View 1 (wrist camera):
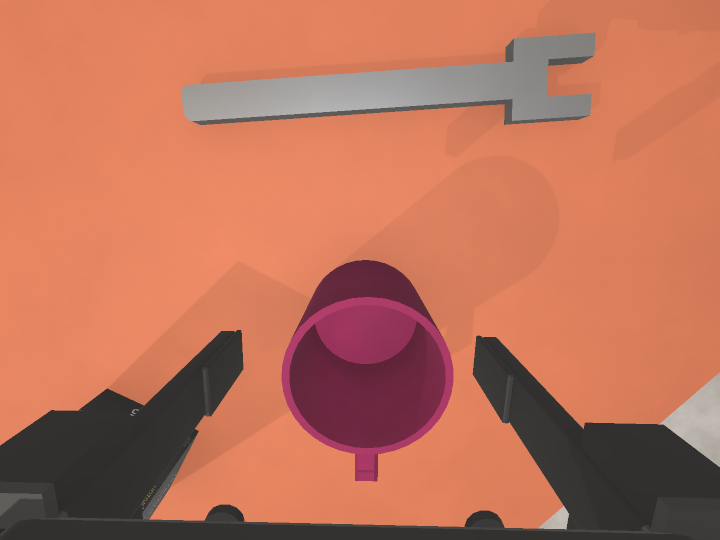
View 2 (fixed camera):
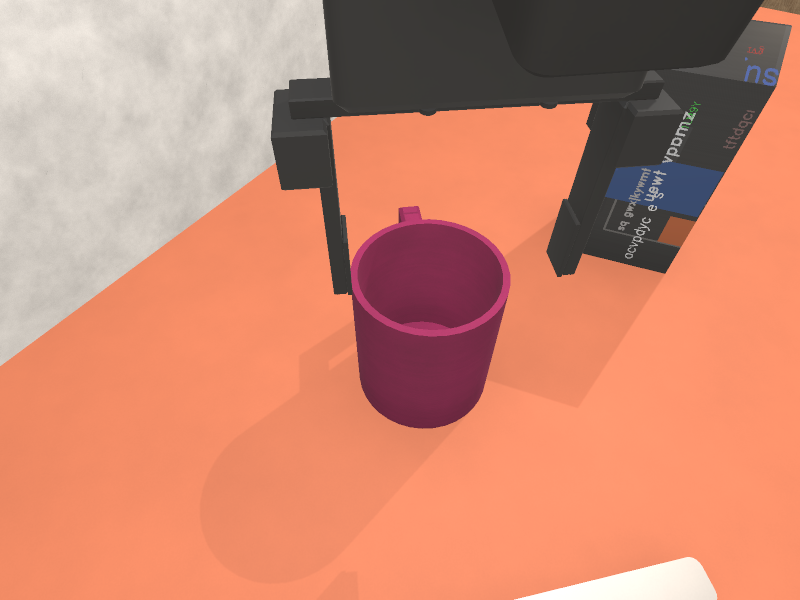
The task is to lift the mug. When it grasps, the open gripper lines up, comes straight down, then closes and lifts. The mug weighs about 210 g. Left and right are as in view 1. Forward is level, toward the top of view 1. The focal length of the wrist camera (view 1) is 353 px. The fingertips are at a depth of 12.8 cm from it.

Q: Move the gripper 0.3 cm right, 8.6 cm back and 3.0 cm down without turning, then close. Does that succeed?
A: No

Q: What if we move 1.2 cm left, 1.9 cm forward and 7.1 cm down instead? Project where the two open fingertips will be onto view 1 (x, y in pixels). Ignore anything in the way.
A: [262, 262] and [414, 265]

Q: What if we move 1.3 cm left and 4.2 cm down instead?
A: [244, 312] and [419, 316]
